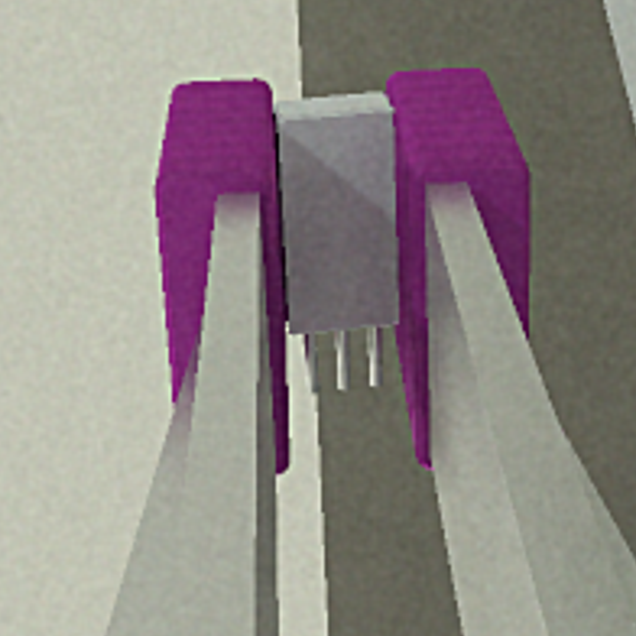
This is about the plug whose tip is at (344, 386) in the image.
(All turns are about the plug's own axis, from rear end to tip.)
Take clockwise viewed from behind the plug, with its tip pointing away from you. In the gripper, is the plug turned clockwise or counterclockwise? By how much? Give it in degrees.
Counterclockwise, 6°
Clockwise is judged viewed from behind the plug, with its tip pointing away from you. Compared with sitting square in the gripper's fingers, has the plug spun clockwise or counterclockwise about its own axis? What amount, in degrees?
Counterclockwise, 6°
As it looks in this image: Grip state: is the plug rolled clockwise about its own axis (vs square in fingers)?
No
